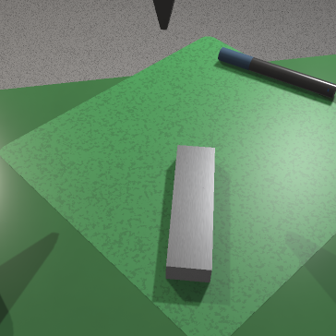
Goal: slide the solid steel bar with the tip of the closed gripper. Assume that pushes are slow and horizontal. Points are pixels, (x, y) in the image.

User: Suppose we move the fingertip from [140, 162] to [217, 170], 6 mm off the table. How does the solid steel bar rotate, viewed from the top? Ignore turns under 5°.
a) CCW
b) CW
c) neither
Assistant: b
